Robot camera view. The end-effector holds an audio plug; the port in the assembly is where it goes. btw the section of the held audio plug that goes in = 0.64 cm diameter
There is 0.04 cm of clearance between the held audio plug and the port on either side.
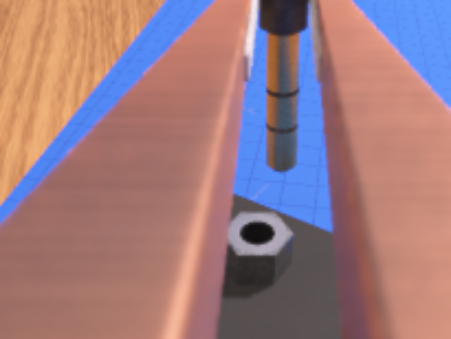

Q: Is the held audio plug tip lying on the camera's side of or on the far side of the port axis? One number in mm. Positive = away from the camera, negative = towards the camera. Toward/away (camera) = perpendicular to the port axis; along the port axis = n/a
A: 2
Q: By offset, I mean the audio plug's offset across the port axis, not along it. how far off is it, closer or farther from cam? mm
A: farther, 2 mm
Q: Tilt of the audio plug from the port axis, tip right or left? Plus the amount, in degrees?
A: Right, 2°
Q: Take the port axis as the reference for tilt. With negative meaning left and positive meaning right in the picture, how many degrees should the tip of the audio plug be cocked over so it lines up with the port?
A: -2°
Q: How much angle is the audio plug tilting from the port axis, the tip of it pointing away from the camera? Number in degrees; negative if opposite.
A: -1
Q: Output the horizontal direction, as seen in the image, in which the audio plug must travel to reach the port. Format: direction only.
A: left
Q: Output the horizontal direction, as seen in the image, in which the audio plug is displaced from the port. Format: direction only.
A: right
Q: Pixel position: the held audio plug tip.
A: (281, 166)
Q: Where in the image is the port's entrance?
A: (257, 233)
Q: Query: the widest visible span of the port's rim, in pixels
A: 35 px
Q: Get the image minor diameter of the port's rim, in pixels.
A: 24 px
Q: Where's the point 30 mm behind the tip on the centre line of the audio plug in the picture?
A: (283, 25)
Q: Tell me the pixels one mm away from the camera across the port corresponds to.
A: 3.4
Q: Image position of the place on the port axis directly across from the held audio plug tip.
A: (260, 171)
